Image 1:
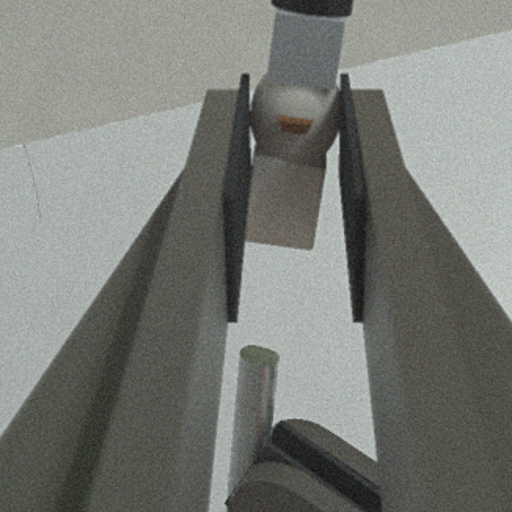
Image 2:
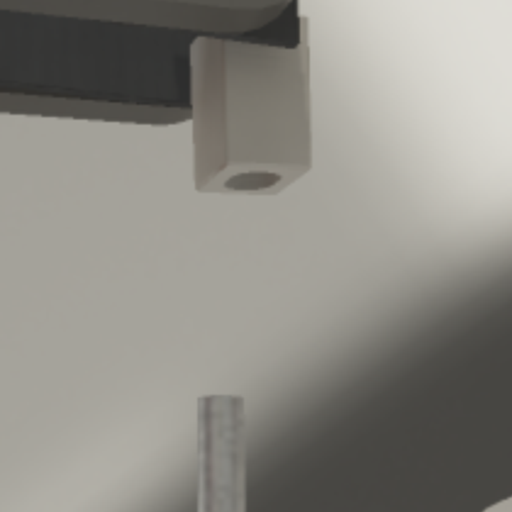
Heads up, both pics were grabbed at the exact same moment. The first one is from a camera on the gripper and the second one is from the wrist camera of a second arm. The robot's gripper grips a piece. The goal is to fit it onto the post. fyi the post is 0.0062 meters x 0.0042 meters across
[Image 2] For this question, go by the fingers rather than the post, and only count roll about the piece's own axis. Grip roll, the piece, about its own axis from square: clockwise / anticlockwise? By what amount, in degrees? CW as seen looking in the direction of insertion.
3° clockwise
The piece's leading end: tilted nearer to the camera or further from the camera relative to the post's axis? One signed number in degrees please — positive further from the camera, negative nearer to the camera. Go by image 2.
+3
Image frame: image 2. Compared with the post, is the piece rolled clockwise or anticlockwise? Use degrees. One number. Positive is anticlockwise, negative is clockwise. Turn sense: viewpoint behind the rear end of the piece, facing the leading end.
+17
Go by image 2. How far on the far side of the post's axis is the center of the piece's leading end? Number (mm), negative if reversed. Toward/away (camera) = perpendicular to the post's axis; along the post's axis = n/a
-0.1
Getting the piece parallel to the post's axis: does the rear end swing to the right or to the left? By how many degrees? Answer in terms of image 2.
1° right
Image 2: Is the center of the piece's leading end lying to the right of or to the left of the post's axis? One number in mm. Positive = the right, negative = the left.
+3.0
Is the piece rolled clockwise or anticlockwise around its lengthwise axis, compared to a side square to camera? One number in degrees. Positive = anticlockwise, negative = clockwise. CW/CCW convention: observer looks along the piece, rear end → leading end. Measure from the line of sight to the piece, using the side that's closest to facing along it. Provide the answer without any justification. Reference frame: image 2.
+19
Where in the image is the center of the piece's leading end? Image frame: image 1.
(279, 231)
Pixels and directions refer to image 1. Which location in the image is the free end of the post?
(259, 355)
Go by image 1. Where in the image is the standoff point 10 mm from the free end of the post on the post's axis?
(265, 299)
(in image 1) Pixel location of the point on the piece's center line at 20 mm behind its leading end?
(297, 107)
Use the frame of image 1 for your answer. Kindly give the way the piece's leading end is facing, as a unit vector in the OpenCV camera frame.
[-0.13, 0.90, 0.41]
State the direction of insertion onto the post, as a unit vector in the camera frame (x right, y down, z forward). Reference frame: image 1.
[-0.09, 0.92, 0.37]
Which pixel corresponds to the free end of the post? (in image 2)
(220, 400)
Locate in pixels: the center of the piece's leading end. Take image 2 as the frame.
(252, 181)
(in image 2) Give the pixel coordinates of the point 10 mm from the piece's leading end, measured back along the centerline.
(248, 69)
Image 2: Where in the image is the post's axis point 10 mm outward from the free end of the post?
(220, 290)
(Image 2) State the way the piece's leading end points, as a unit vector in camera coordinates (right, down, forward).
[0.03, 1.00, 0.04]
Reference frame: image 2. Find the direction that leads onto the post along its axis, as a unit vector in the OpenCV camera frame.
[0.01, 1.00, -0.01]
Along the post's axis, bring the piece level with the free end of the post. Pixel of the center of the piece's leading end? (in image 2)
(253, 399)
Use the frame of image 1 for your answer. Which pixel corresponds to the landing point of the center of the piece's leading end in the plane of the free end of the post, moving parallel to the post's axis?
(267, 344)
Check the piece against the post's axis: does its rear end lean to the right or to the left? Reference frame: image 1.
Right
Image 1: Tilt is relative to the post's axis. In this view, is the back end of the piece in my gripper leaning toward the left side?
No
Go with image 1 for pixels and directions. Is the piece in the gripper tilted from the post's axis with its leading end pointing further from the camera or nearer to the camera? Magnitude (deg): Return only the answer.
2° further
